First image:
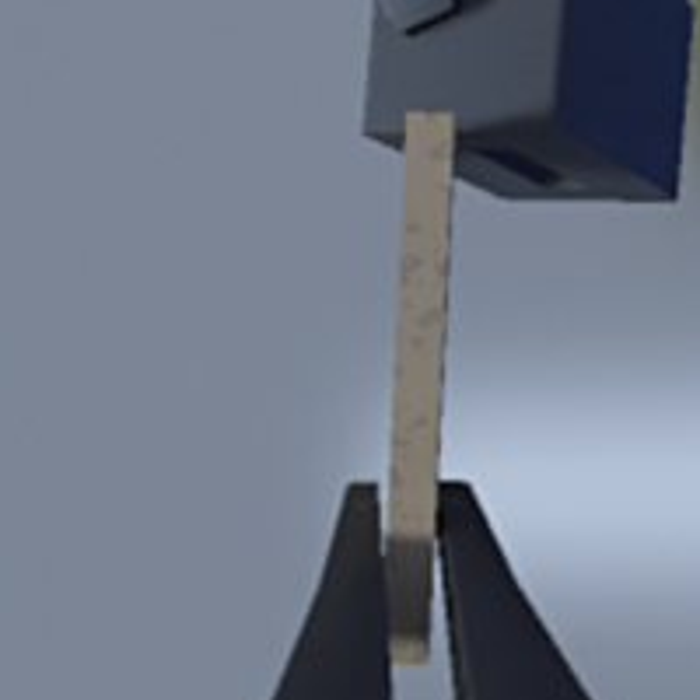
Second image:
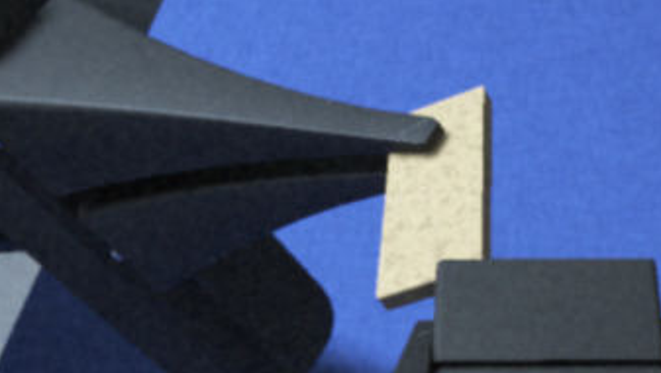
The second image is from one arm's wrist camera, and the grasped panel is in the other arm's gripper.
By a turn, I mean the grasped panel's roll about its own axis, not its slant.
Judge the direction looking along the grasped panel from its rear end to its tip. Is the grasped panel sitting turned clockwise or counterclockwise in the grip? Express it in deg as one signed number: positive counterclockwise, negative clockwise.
4

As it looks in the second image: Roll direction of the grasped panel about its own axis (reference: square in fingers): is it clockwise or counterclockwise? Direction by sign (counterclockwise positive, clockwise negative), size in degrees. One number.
-4
